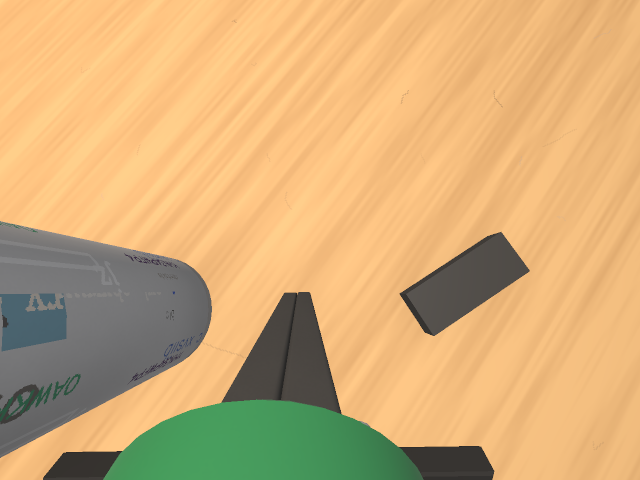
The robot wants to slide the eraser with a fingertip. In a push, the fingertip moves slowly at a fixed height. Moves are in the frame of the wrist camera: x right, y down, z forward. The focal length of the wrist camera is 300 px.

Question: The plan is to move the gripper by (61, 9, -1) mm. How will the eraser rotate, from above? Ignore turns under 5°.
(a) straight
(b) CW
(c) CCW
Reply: c

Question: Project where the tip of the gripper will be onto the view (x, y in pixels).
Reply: (429, 320)

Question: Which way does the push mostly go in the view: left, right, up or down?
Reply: right

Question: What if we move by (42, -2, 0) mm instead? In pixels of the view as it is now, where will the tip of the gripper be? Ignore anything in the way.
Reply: (387, 295)

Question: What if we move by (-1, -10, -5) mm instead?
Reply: (294, 279)

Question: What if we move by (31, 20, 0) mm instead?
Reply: (363, 343)
